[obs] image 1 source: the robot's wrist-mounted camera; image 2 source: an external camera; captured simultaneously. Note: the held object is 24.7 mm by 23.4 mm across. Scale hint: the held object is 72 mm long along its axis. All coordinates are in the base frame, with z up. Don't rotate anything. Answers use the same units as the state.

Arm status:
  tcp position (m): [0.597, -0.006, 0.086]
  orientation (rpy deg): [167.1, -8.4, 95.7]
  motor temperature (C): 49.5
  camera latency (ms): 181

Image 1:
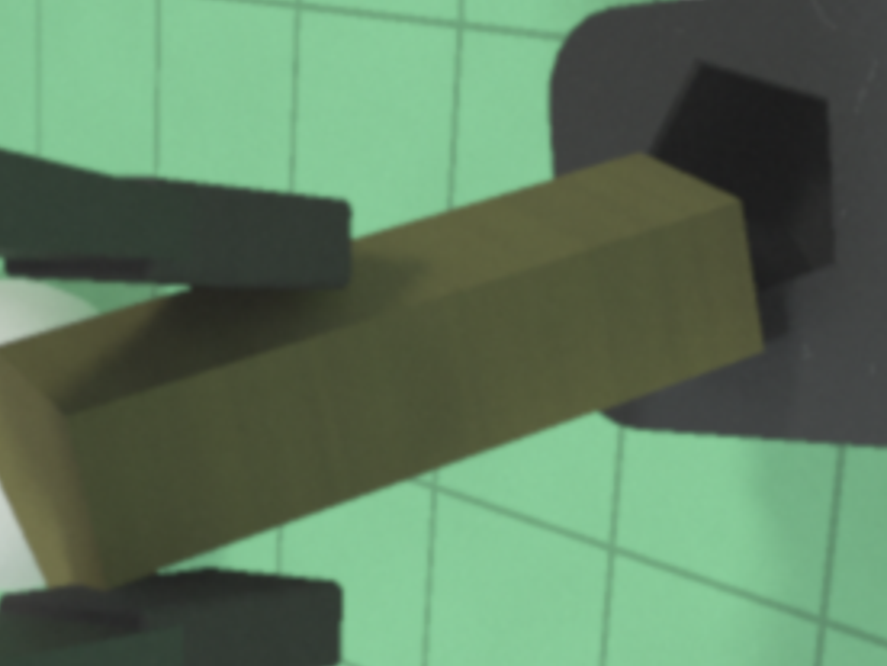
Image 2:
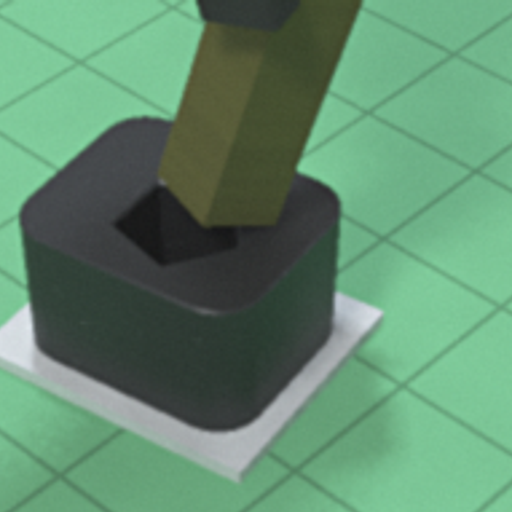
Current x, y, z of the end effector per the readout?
[0.597, -0.006, 0.086]

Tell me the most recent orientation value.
[167.1, -8.4, 95.7]

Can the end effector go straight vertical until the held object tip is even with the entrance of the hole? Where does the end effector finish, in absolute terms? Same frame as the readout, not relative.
[0.597, -0.006, 0.082]
